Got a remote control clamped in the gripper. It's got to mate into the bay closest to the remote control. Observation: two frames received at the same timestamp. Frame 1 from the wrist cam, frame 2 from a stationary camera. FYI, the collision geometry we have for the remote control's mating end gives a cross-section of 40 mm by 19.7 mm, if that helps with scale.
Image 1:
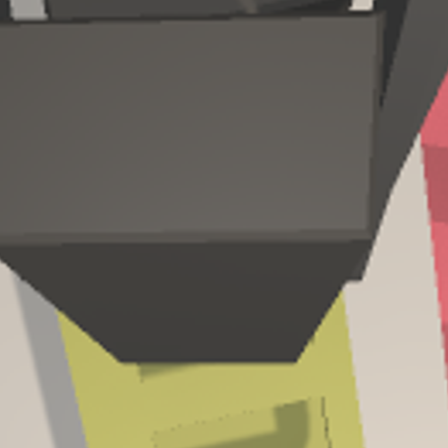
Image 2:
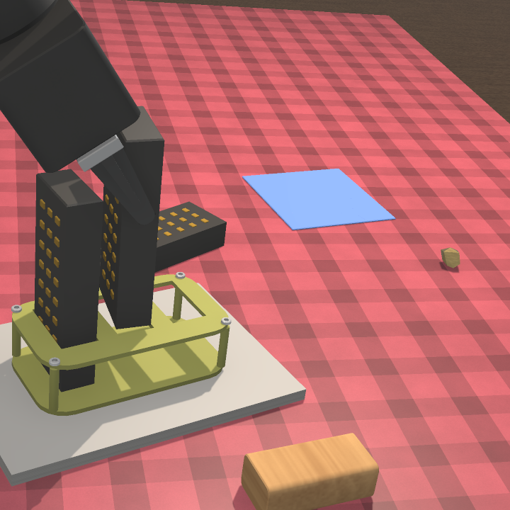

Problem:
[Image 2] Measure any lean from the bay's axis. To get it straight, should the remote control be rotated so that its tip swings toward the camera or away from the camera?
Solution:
Toward the camera

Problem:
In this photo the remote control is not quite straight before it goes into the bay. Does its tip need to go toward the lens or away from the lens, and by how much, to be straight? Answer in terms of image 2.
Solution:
Toward the lens, 3°

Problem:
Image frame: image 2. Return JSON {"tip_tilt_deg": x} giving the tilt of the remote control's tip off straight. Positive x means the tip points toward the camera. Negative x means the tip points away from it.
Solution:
{"tip_tilt_deg": -3}

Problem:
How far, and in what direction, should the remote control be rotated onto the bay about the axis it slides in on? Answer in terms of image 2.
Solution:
12 degrees counterclockwise

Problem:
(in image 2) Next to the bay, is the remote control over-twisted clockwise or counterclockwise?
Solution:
clockwise

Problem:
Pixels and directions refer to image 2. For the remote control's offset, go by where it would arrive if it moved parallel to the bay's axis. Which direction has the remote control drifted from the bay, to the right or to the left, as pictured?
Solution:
It has drifted to the right.

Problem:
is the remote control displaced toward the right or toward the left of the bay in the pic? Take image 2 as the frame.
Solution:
toward the right

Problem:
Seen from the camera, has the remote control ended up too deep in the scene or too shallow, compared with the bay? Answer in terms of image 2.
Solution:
Too shallow

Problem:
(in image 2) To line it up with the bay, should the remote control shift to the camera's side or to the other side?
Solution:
the other side
